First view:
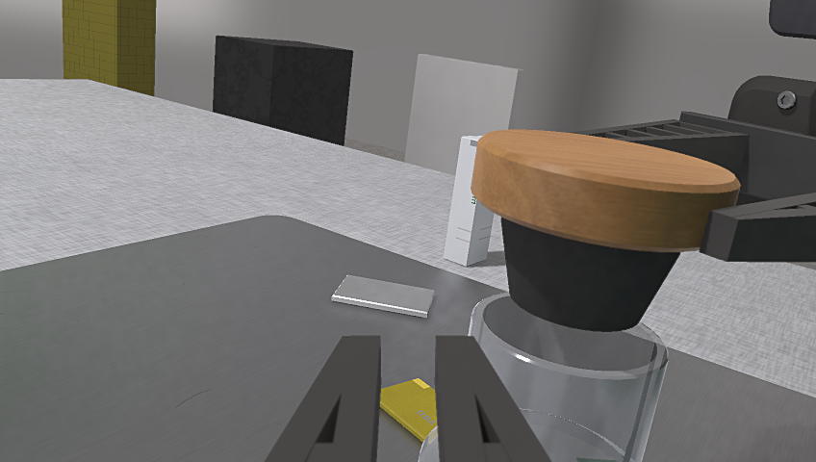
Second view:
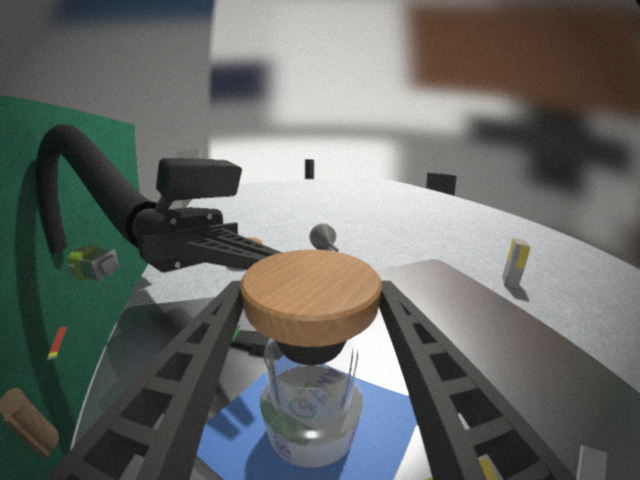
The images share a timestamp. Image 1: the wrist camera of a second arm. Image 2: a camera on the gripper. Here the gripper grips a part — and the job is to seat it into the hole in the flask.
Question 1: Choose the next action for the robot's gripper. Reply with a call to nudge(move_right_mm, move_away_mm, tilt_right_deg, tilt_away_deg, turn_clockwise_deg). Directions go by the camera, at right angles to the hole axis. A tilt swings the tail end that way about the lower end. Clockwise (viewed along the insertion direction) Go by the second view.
nudge(0.0, 0.0, 0, 0, 0)
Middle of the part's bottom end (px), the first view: [573, 302]
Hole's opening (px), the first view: [568, 328]
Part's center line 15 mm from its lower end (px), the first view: [589, 225]
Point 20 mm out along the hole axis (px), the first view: [589, 226]
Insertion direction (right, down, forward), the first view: [-0.13, 0.95, 0.29]
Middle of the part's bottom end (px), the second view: [311, 341]
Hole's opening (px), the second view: [311, 351]
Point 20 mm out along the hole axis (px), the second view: [311, 309]
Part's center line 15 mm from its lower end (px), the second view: [311, 309]
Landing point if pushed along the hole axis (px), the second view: [311, 351]
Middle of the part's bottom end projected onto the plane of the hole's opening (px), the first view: [568, 328]

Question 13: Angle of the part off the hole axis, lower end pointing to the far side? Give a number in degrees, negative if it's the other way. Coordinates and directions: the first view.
0
